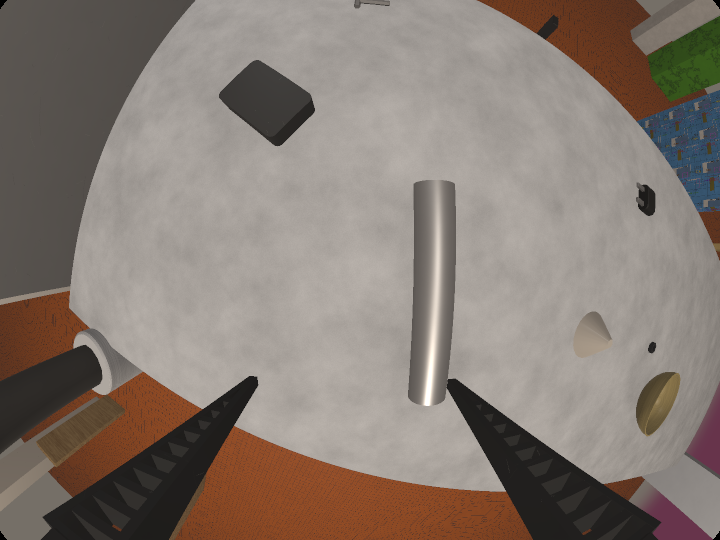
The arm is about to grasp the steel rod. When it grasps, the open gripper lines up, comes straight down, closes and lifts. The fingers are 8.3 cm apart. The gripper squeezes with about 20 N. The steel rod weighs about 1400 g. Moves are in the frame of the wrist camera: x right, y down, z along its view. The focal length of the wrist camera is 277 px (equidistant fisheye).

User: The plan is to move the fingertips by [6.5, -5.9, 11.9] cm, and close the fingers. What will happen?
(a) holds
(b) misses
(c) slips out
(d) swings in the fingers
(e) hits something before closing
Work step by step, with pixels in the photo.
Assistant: Open fingertips: [385, 256] and [477, 259]
Their height above the table: 1.1 cm
Way in: clear.
The fingers overlap it by 2.4 cm from their tips.
Width at the pads: 3.4 cm
Once gripped, the pads press on it head-on.
Weight: about 1400 g
Center of mass: [433, 297], 3.2 cm horizontally from the middle of where it's gripped
That's more twist than the pads can resist.
Answer: d

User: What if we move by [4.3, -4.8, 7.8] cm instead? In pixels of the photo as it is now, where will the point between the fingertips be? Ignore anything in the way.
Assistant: [418, 272]

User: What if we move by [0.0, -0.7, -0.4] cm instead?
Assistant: [352, 376]

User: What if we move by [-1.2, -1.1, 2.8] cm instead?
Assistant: [330, 345]

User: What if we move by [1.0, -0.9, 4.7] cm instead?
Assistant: [371, 339]
